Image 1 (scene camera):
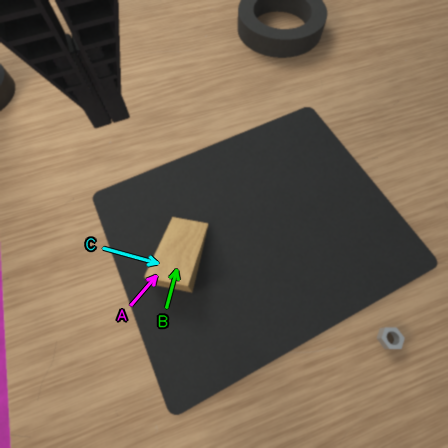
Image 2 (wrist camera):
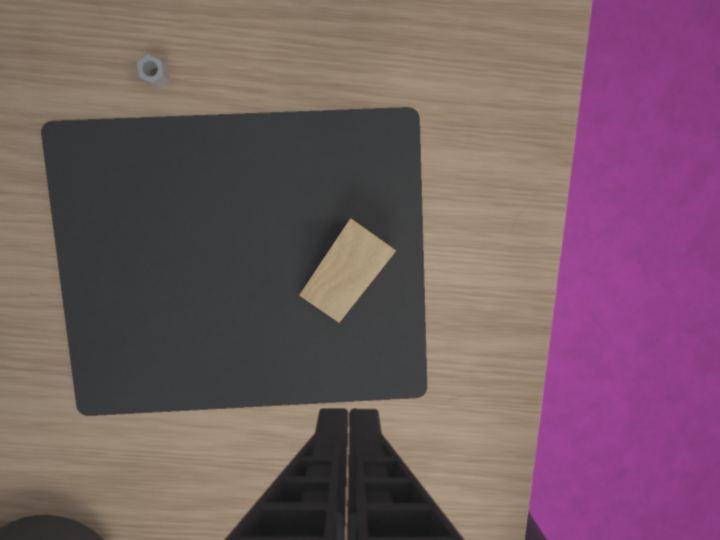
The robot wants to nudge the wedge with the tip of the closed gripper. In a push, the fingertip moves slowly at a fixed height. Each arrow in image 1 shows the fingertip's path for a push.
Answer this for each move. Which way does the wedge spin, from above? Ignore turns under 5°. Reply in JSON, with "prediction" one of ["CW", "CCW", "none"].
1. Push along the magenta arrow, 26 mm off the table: {"prediction": "none"}
